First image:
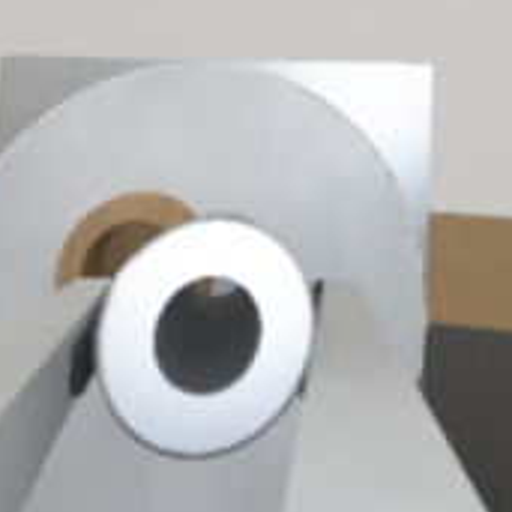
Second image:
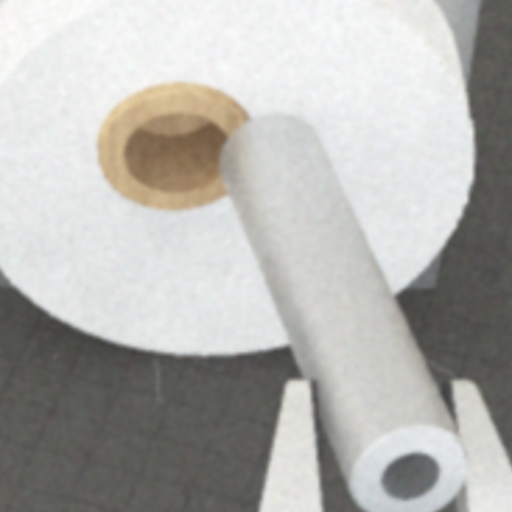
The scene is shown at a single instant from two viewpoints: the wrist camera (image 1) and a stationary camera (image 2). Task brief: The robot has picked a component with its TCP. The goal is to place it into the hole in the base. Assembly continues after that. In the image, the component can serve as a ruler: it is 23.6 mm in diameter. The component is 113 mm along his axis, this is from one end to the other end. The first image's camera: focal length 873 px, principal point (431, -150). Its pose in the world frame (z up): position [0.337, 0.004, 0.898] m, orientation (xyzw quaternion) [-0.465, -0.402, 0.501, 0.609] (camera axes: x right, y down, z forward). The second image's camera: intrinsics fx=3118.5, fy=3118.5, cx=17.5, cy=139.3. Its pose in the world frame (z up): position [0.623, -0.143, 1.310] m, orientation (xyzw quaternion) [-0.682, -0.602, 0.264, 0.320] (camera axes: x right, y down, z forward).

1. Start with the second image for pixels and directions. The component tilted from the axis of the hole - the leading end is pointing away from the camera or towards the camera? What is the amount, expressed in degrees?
6.8 deg away

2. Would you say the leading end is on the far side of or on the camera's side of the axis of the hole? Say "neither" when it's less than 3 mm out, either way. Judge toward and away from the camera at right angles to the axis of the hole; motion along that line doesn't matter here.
neither

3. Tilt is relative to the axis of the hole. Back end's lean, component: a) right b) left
a

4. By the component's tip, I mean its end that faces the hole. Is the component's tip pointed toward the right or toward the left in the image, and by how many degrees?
Toward the left, 9.8°

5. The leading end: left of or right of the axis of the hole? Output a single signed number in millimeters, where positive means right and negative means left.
+20.6

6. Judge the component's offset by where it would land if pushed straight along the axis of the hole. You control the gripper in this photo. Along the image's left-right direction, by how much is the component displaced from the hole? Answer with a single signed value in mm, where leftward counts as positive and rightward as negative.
-20.6 mm
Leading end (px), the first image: (219, 266)
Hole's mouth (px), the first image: (132, 276)
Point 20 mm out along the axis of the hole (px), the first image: (106, 298)
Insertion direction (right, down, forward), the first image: [-0.06, 0.24, 0.97]
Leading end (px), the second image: (270, 158)
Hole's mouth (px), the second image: (177, 153)
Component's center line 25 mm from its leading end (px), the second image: (298, 221)
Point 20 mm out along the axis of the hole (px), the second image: (182, 213)
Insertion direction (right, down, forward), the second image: [-0.02, -0.66, 0.75]
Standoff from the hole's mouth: 5.2 mm
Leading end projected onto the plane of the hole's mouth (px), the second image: (269, 142)
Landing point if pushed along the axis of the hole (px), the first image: (223, 261)
